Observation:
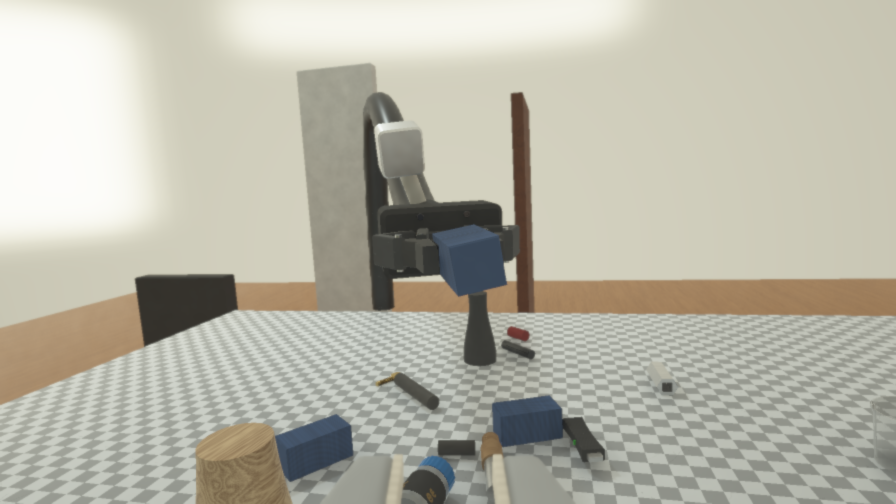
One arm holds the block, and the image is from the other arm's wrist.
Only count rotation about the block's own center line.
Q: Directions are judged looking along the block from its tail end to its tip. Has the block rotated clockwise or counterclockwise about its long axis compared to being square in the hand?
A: clockwise
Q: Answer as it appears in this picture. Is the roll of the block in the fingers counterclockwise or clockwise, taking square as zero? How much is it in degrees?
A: 9 deg counterclockwise
